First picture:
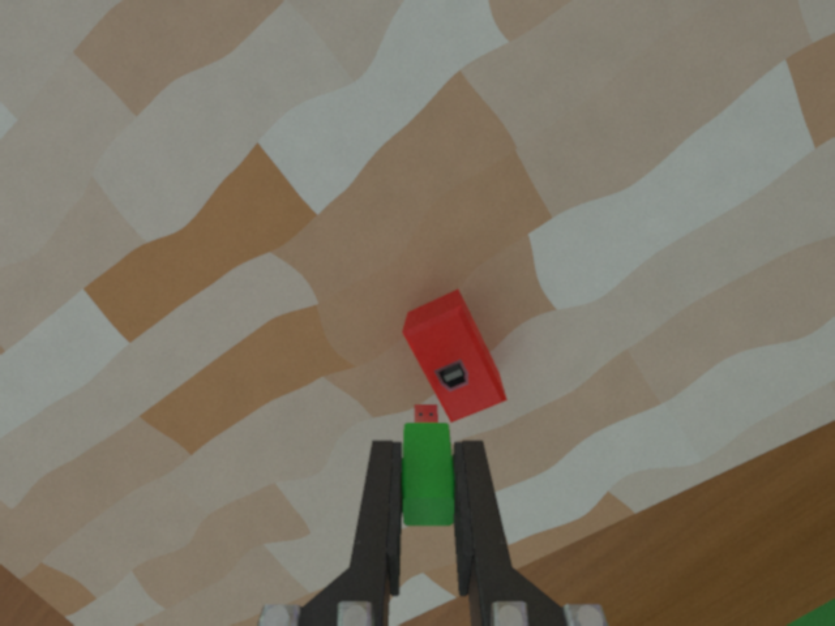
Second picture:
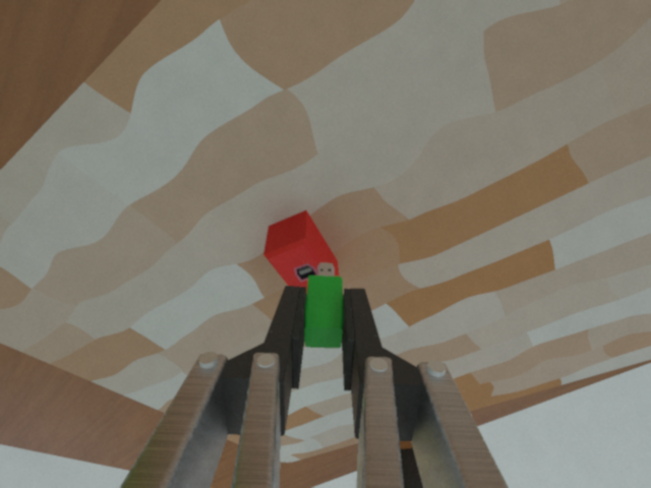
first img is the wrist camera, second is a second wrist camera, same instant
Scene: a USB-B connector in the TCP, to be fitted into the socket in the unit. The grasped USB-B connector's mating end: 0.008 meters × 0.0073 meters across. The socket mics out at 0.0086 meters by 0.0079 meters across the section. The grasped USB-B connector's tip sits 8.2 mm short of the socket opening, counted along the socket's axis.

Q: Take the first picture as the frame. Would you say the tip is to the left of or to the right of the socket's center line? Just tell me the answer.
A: Left

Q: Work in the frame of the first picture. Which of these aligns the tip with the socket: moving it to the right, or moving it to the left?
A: Right

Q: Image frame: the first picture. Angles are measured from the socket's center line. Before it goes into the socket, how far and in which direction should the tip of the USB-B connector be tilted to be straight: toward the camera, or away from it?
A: 7° away from the camera

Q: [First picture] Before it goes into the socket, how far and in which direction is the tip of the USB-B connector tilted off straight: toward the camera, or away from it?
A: 7° toward the camera

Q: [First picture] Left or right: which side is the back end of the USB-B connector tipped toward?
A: Right

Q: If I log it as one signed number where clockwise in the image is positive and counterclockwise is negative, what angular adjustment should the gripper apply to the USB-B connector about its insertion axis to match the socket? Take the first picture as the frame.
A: -27°

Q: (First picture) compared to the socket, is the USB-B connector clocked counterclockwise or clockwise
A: clockwise

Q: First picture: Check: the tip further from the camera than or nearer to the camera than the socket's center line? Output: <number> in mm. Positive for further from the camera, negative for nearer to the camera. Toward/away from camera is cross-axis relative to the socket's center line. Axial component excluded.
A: 10.0

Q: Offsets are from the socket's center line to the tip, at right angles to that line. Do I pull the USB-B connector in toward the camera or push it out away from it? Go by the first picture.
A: Pull it in toward the camera, 10.0 mm.
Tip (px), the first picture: (425, 412)
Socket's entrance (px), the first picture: (453, 376)
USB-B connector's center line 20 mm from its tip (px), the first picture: (426, 453)
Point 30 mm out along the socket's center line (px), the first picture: (455, 422)
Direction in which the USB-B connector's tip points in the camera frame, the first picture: [0.00, -0.42, 0.91]
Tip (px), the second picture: (325, 269)
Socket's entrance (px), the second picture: (305, 272)
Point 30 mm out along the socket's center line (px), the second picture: (304, 321)
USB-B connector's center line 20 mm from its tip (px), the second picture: (324, 298)
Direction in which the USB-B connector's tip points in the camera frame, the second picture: [0.02, -0.53, 0.85]
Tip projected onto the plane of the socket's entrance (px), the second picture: (325, 257)
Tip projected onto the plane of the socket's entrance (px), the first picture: (426, 400)
